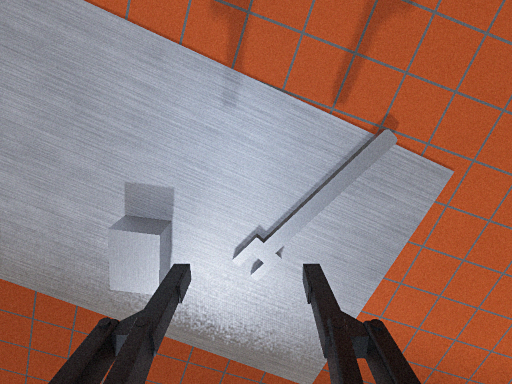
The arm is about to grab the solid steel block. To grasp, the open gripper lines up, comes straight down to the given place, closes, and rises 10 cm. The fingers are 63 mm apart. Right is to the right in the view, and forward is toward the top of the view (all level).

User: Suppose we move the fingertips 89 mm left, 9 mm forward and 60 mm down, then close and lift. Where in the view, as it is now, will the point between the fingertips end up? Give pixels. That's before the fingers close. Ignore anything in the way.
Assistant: (135, 214)

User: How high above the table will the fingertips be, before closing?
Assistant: 21 mm

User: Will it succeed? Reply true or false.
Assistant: false

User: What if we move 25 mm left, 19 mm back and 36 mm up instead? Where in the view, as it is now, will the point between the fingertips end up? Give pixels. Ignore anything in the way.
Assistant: (187, 350)

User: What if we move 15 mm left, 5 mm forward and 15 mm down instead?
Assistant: (223, 250)

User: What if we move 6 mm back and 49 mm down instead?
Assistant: (250, 240)

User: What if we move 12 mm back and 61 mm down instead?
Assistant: (251, 239)
